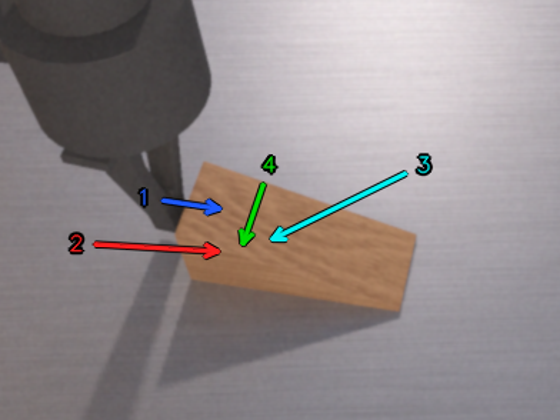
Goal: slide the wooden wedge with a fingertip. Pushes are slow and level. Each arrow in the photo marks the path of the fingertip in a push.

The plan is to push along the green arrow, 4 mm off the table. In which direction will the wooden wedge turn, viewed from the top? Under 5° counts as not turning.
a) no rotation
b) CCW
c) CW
b
